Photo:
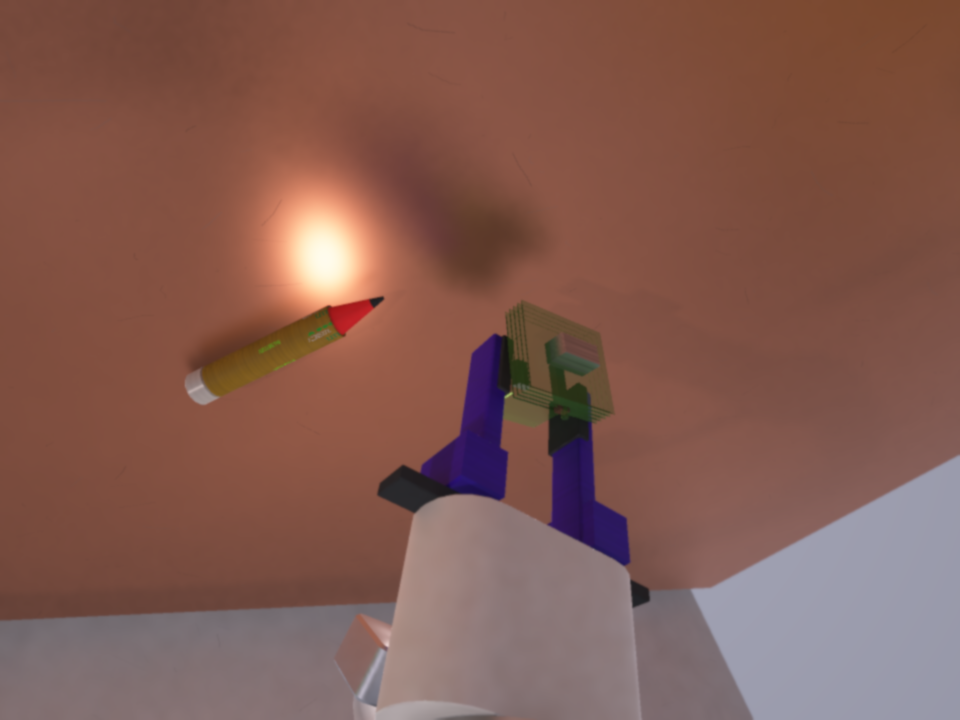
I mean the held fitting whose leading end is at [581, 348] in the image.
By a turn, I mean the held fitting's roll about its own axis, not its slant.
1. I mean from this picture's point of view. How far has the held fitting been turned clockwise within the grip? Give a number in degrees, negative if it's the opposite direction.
-15.5
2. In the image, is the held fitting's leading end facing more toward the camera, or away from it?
Toward
